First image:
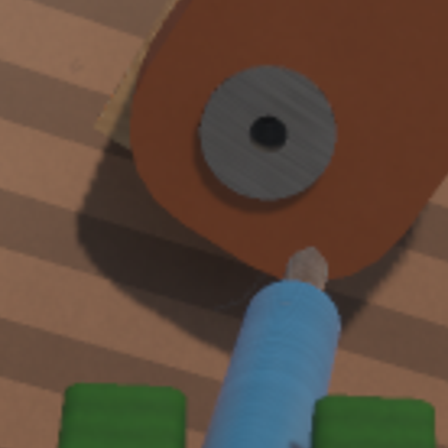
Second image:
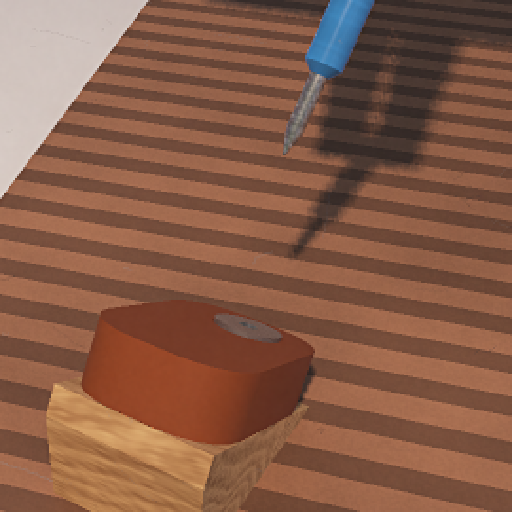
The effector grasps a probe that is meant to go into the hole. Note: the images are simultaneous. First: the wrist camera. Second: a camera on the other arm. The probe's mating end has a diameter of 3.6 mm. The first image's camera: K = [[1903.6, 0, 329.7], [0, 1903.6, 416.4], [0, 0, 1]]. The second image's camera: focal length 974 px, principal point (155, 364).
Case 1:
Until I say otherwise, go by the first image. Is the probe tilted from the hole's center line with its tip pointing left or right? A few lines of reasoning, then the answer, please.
Tip at (312, 248)
30 mm back along its center line: (277, 382)
If it were straight, that would be at (324, 384)
The difference has a component of 47.3 px left
At about 13.28 px/mm, that's 47.3 / 13.28 = 3.6 mm
Its rear end leans asin(3.6 / 30) = 7° that way, so its tip points right
Final answer: Right
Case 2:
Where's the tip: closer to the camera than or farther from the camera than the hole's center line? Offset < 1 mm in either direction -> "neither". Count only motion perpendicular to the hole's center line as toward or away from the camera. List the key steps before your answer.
The first image: tip at (312, 248), hole at (268, 134)
The second image: tip at (283, 155), hole at (248, 325)
Let g be the gap along the axis, d the offset away from the first image's camera, and s the offset to the right in the first image
s ≈ 3.7 mm
In the first image it looks 10.2 mm out along the axis: 0.28 g + 0.96 d - 0.03 s = 10.2
In the second image it looks 34.1 mm out along the axis: 0.98 g + 0.19 d - 0.06 s = 34.1
Solving: g = 34.9 mm, d = 0.6 mm
Final answer: neither
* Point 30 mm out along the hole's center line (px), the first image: (270, 227)
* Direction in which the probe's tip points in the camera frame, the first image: [0.08, -0.42, 0.91]
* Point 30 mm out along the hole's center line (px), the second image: (293, 185)
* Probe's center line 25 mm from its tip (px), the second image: (338, 32)
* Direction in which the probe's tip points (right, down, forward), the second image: [-0.39, 0.89, 0.24]
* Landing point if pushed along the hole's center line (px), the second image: (231, 320)
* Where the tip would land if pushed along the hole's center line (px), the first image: (303, 137)
